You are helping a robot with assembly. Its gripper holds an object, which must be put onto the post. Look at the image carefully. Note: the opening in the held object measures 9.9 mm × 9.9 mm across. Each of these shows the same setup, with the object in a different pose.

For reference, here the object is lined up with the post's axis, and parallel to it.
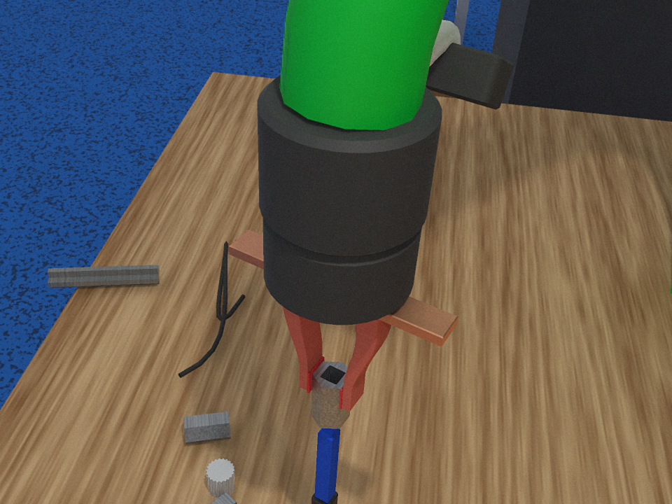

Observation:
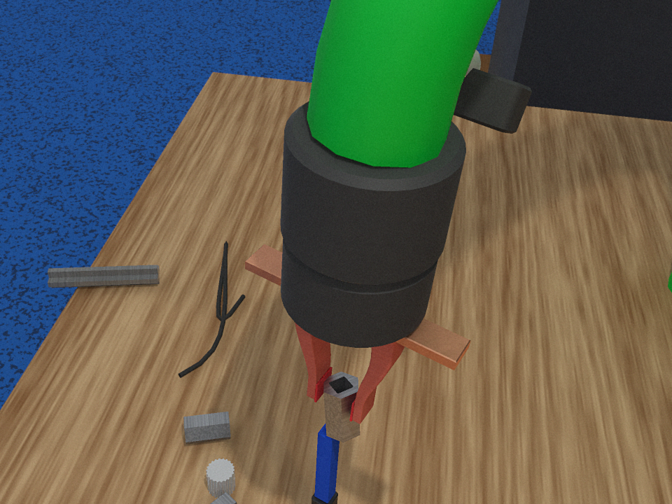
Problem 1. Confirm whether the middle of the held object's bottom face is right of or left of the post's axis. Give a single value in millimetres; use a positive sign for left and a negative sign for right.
-7.6

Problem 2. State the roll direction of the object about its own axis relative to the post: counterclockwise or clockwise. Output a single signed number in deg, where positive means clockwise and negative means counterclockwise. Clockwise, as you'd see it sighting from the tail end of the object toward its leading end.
30
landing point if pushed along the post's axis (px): [343, 430]

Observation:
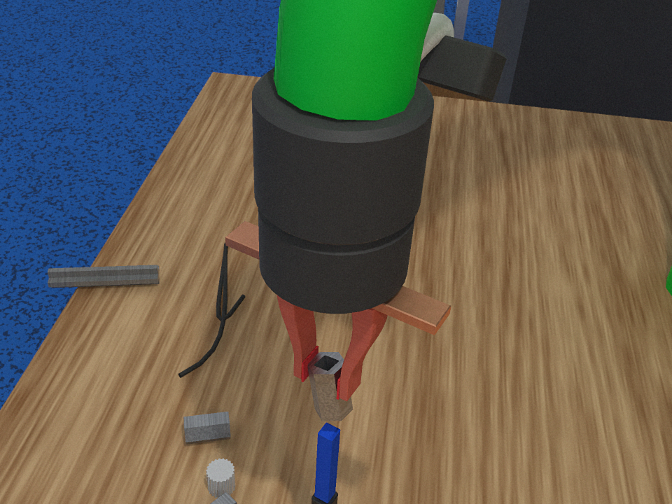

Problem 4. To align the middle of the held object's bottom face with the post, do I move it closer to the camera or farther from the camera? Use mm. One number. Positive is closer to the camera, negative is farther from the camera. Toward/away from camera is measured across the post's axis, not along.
3.2

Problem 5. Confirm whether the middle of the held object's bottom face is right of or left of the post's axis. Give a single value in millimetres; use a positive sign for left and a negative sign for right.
-1.8

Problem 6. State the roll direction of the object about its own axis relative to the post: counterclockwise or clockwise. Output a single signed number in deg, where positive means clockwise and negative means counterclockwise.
7
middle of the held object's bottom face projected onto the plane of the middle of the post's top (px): [332, 425]

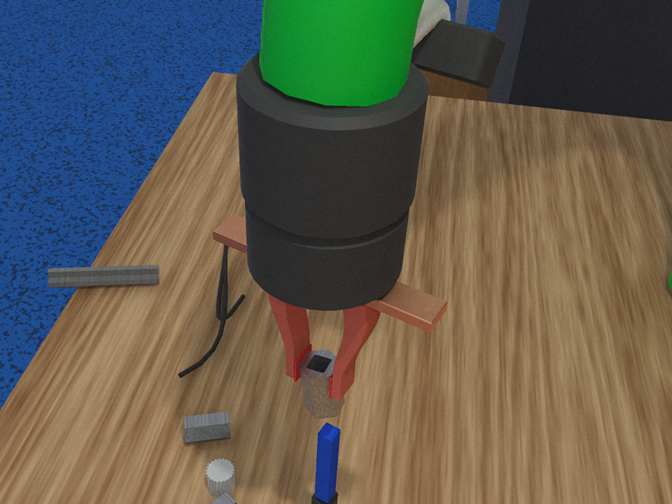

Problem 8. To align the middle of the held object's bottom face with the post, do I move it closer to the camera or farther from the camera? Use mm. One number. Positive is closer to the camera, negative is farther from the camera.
-3.1

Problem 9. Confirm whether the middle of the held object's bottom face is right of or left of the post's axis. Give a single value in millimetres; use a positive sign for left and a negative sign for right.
3.0

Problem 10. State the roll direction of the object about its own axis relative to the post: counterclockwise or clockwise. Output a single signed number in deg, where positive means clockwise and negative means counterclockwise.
-5
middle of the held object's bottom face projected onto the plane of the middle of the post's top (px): [323, 433]

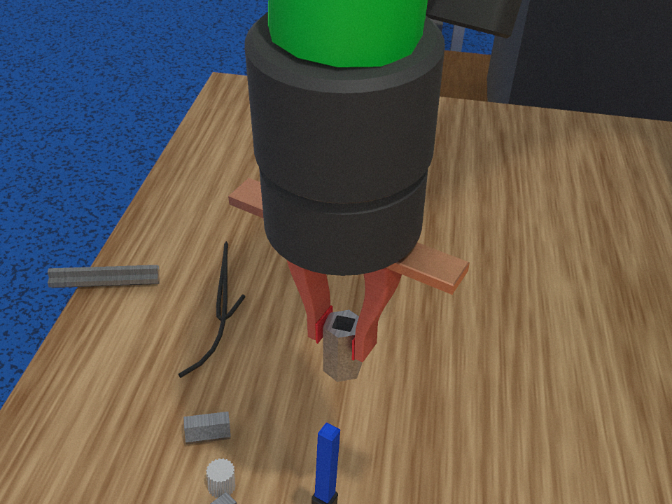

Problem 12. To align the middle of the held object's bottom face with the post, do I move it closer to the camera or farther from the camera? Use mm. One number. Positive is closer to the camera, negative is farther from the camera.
8.2

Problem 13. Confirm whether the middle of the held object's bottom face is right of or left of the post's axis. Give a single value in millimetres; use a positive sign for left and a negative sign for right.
-4.8

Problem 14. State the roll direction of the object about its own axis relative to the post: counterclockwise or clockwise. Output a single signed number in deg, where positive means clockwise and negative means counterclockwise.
-15
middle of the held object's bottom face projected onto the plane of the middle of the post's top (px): [338, 418]

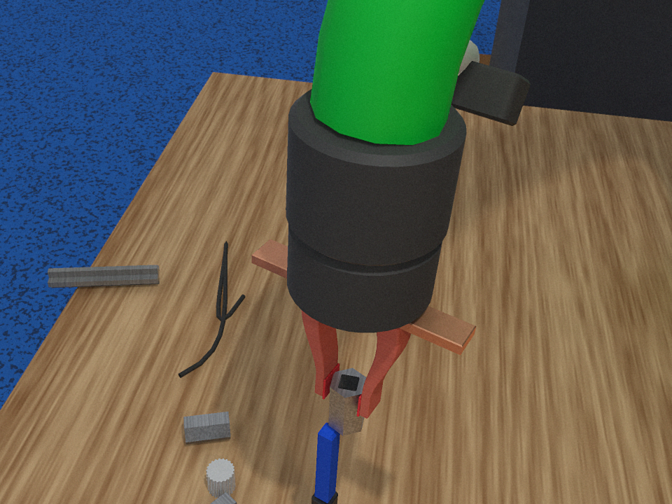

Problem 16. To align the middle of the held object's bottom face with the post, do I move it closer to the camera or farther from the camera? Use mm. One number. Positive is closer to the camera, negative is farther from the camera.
4.6

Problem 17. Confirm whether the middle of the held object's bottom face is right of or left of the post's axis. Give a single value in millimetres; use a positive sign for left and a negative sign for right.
-9.2

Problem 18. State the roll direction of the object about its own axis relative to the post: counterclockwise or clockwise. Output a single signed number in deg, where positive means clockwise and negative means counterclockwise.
-19
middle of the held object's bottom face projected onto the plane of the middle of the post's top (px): [346, 424]

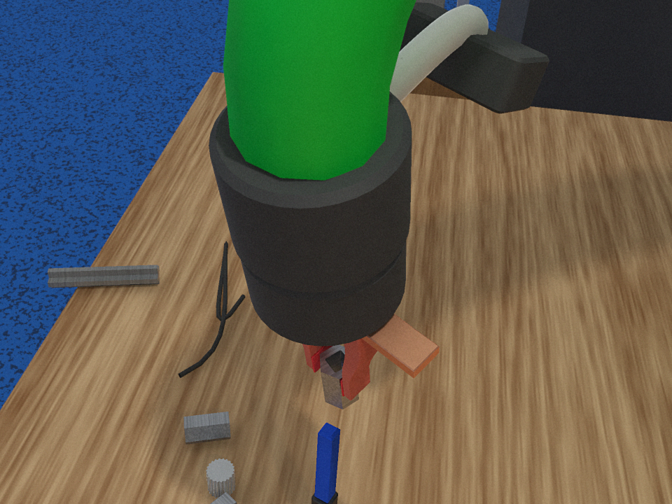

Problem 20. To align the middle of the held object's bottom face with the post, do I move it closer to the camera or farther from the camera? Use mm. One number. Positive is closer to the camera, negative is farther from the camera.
8.4

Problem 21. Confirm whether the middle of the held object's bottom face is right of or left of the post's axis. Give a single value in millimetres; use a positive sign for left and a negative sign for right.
-5.2

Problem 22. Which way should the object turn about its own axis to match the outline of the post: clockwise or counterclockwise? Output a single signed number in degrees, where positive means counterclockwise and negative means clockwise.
26
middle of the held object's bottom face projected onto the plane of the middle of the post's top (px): [339, 418]

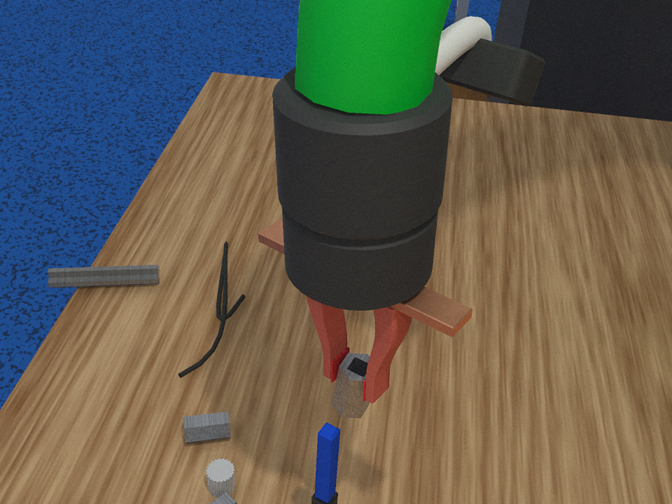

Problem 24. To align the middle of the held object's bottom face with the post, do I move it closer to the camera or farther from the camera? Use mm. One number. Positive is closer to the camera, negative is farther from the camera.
8.4

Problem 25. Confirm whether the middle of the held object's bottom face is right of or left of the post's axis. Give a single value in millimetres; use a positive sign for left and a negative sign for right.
-10.3

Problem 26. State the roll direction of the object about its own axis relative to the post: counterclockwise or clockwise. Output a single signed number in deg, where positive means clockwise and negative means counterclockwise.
-4
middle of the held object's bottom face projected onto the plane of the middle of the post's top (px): [348, 419]
